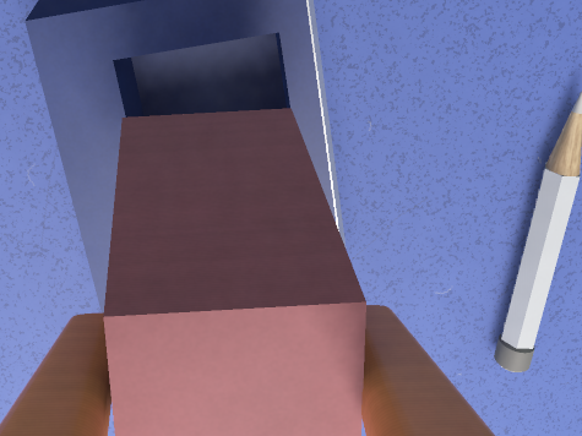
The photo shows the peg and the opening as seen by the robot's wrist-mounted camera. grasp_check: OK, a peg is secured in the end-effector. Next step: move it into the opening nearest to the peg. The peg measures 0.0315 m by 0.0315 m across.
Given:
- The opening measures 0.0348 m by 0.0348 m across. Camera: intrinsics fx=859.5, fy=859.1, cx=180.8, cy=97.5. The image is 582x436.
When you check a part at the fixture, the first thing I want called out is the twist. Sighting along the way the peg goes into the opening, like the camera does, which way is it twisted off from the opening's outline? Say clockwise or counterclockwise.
clockwise

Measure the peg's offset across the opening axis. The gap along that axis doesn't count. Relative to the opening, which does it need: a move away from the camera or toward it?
toward

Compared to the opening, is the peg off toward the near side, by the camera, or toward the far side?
Toward the far side, 4 mm.

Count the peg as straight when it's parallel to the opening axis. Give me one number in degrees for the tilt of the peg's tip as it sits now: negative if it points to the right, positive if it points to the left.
+3°
